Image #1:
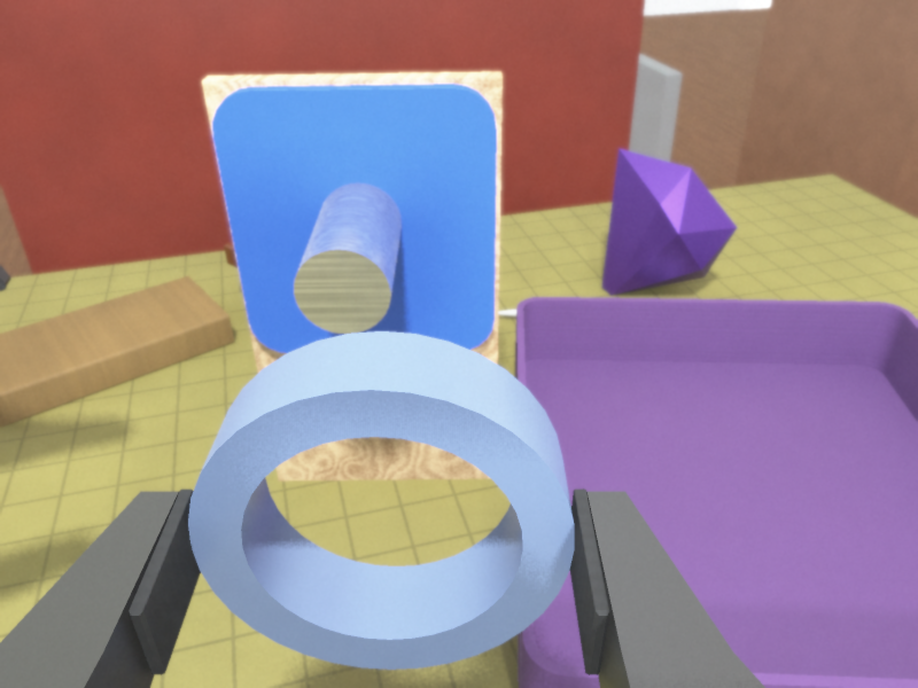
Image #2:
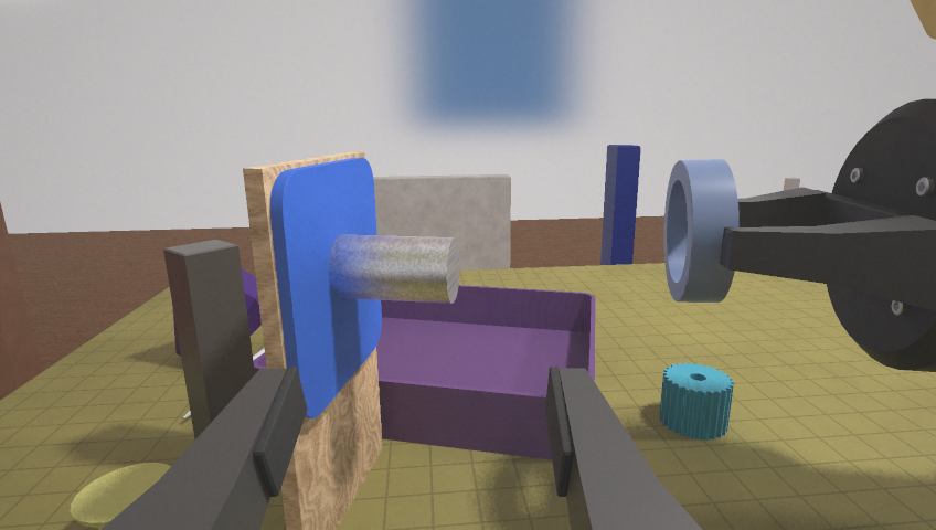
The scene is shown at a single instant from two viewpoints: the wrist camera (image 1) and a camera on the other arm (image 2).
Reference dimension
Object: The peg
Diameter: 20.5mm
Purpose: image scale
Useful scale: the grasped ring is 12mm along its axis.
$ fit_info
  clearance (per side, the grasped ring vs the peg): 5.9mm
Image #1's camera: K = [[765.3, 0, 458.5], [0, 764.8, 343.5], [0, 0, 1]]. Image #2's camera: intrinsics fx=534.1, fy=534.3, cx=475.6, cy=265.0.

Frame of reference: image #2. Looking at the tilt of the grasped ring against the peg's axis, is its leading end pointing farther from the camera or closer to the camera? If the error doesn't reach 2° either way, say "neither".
neither
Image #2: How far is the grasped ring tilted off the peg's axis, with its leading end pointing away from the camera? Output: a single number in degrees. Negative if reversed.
0.6
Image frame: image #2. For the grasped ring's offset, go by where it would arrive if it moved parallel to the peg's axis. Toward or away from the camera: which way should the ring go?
Toward the camera
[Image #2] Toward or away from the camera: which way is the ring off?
Away from the camera
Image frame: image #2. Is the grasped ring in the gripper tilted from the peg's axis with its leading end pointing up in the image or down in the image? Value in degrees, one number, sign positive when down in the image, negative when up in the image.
1.8
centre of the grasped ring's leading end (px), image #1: (391, 478)
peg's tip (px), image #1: (342, 293)
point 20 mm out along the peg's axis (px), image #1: (328, 344)
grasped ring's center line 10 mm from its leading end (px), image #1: (384, 534)
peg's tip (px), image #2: (453, 270)
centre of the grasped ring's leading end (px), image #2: (676, 231)
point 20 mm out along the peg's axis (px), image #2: (517, 272)
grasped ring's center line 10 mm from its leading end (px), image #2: (709, 231)
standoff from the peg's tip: 68.4 mm
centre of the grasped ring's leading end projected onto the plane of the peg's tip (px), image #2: (462, 226)
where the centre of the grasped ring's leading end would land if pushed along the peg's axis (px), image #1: (416, 246)
